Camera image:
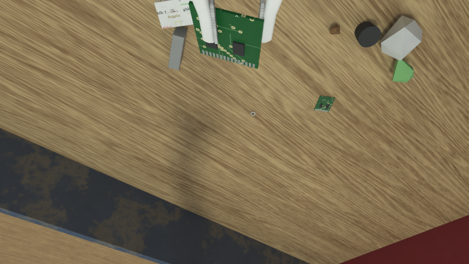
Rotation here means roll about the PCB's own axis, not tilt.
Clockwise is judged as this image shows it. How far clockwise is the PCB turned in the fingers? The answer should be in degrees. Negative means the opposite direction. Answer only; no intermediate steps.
+18
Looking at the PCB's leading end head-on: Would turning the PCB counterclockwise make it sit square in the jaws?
No
